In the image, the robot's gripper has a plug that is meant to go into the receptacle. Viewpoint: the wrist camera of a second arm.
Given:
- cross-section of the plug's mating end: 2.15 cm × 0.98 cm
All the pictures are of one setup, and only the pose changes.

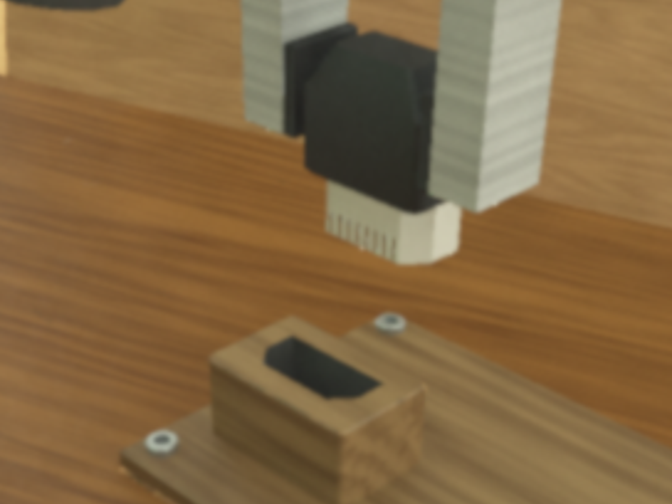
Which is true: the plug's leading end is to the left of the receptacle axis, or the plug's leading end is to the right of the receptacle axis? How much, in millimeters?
10 mm right
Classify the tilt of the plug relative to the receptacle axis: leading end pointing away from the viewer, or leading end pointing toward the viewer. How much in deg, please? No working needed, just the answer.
0 degrees
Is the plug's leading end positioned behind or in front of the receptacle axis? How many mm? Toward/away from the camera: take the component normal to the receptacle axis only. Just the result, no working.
2 mm in front

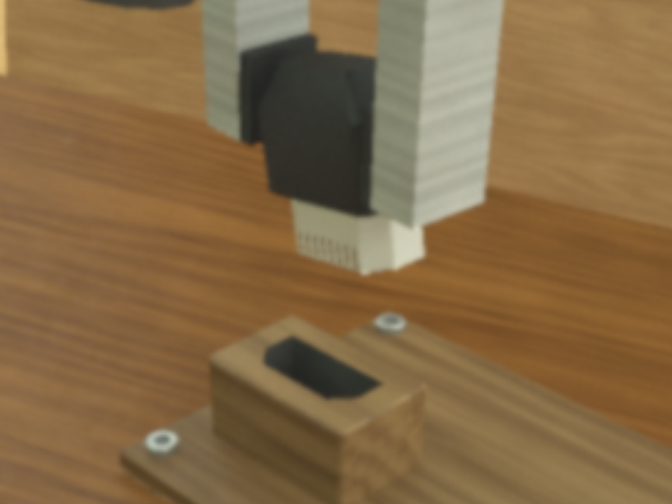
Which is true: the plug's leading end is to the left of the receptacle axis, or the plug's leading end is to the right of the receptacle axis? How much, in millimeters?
6 mm right
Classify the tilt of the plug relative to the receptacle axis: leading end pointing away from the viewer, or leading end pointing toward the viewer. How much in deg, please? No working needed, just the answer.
7 degrees toward
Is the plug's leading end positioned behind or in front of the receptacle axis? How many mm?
3 mm in front

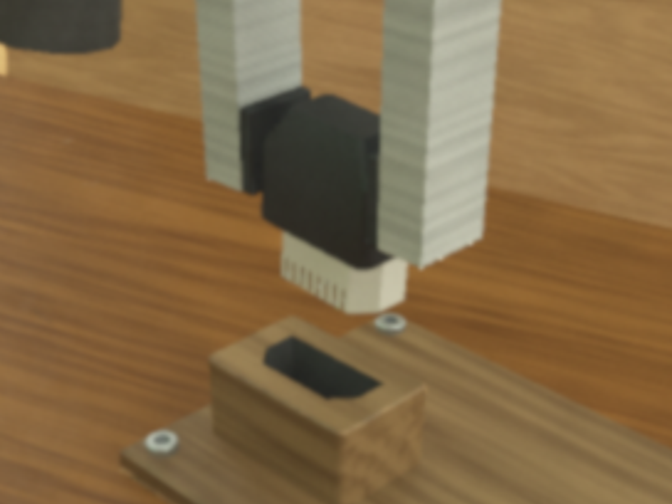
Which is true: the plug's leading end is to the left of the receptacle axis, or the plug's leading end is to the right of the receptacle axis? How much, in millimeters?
3 mm right
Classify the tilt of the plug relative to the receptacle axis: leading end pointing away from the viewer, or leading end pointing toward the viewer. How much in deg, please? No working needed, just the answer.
2 degrees away
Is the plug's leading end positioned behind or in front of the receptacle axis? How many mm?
4 mm behind

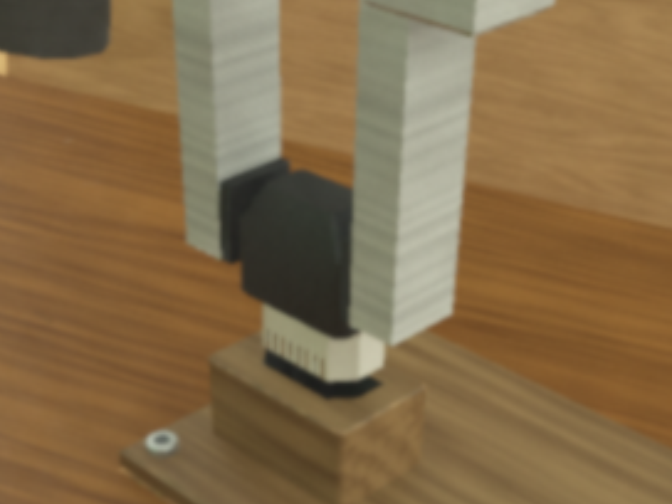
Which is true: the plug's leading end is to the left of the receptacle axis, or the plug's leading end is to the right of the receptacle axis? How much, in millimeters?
0 mm
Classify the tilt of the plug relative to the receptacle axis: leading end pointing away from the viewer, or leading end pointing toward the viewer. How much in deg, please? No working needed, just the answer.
0 degrees
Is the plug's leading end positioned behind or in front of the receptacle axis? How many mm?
0 mm

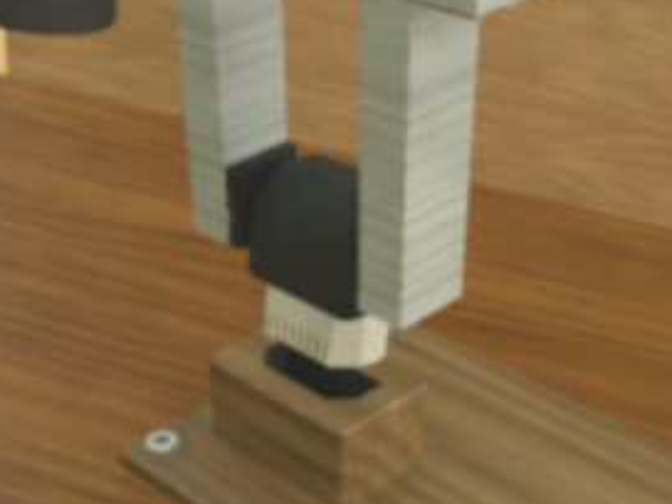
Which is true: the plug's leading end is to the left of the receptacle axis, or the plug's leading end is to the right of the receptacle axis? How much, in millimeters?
0 mm
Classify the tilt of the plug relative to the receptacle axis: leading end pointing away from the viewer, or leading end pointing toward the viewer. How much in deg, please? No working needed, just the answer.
5 degrees toward
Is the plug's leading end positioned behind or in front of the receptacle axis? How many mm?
0 mm

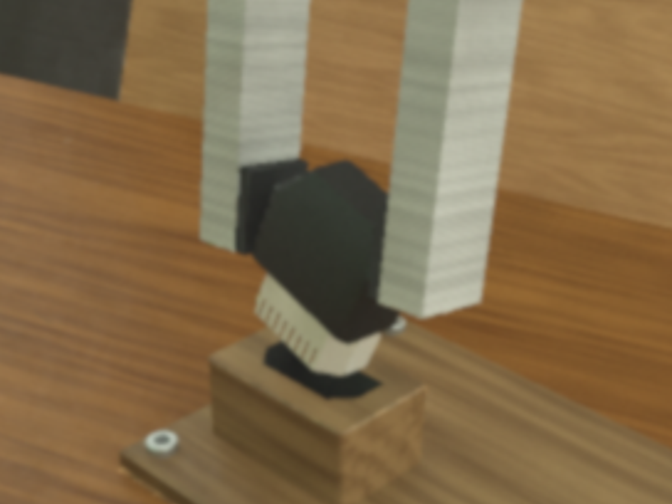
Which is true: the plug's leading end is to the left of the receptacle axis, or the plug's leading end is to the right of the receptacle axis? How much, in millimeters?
2 mm left
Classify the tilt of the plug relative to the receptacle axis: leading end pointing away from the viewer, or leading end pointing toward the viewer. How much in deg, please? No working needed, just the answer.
9 degrees away
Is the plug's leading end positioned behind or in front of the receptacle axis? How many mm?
3 mm behind

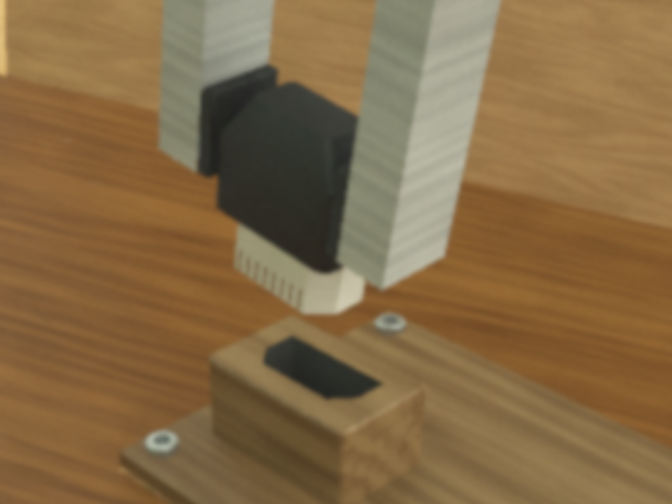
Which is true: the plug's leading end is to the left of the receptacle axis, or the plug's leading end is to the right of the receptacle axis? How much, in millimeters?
4 mm left
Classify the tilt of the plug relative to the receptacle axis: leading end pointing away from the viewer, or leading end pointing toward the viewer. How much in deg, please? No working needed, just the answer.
6 degrees away
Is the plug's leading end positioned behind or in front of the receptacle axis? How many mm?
4 mm in front

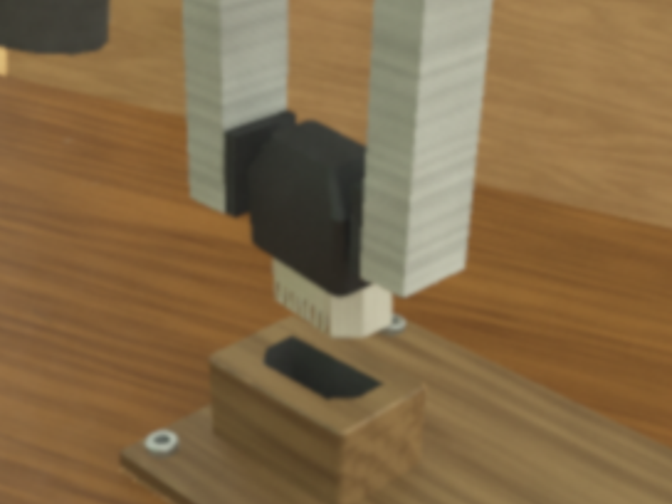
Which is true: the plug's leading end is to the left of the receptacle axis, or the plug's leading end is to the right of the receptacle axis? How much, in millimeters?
2 mm right
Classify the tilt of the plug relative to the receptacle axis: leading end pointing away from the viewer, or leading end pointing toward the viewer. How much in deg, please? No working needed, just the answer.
3 degrees away
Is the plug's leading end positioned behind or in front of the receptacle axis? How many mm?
2 mm behind
